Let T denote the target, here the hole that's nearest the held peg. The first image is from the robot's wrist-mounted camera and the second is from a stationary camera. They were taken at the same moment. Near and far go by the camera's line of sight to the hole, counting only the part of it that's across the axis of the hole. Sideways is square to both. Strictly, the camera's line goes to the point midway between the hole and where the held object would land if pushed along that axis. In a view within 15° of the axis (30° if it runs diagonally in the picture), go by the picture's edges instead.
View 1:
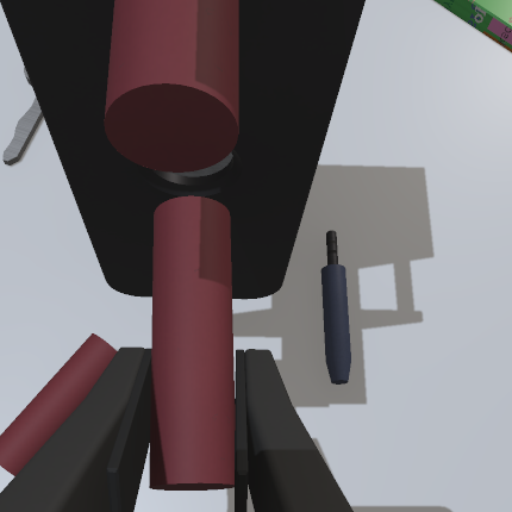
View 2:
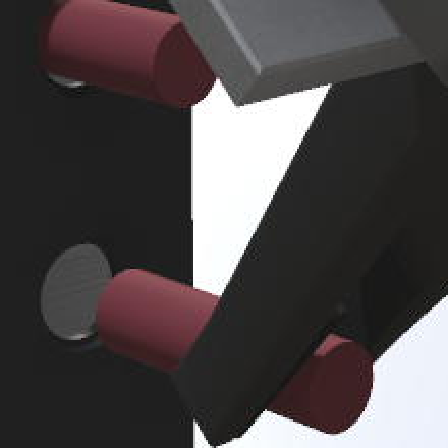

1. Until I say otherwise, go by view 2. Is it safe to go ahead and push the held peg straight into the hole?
Yes. It's lined up and straight, so guide it straight in.
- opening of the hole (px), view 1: [189, 167]
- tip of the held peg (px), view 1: [192, 217]
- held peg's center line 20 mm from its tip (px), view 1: [192, 326]
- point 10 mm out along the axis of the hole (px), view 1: [188, 217]
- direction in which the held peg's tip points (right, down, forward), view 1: [-0.02, -0.96, 0.29]
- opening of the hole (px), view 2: [86, 294]
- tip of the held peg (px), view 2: [127, 310]
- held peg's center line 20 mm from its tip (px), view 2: [216, 342]
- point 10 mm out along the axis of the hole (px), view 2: [126, 309]
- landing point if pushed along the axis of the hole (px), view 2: [89, 296]
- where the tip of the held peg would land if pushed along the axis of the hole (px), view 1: [193, 169]
